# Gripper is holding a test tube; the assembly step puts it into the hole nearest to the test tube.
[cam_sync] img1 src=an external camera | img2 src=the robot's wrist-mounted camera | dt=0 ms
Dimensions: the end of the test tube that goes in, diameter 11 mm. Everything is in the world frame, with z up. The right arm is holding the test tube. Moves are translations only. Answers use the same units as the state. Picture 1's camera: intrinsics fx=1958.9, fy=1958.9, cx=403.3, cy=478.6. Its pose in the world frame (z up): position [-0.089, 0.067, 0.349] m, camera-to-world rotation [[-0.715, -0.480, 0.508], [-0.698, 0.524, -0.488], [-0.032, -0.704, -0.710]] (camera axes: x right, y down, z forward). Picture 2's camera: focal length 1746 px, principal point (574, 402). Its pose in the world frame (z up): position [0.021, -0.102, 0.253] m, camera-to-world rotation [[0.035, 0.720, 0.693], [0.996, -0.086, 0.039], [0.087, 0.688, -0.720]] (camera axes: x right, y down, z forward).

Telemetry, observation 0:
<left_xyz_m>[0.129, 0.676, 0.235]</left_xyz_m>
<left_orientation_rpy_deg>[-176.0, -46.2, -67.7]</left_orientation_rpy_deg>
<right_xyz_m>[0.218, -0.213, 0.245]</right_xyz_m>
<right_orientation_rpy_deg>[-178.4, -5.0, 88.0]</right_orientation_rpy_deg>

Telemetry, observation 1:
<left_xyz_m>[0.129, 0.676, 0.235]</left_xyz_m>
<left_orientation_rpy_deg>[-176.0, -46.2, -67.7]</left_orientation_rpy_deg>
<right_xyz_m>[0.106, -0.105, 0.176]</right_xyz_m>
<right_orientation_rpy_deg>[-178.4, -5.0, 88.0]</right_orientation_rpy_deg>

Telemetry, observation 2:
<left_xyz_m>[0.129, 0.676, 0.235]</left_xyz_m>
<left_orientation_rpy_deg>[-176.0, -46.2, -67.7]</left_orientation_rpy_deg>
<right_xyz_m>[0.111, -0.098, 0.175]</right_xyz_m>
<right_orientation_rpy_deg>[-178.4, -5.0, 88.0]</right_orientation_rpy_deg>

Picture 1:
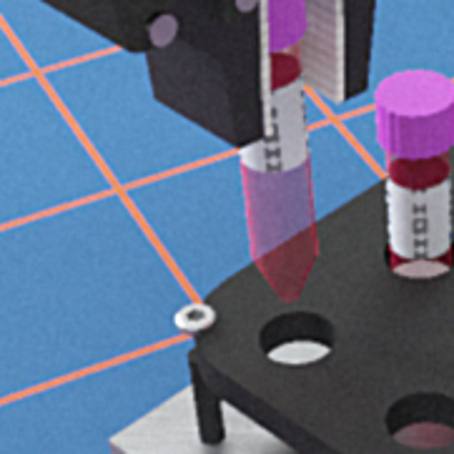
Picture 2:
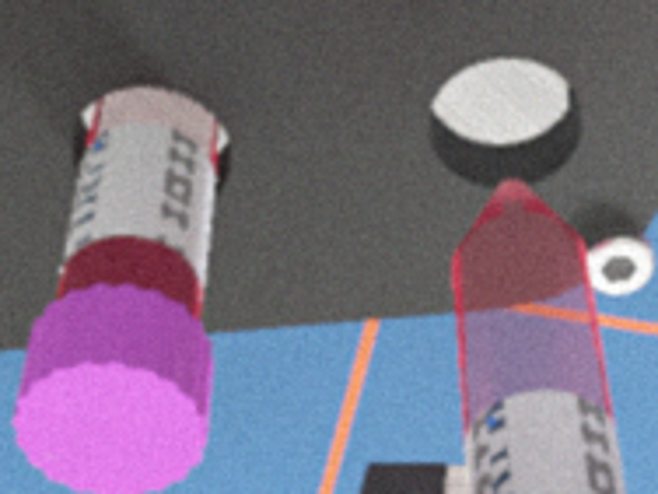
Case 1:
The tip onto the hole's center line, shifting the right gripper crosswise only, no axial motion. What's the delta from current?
[-0.001, 0.000, 0.000]
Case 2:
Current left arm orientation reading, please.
[-176.0, -46.2, -67.7]
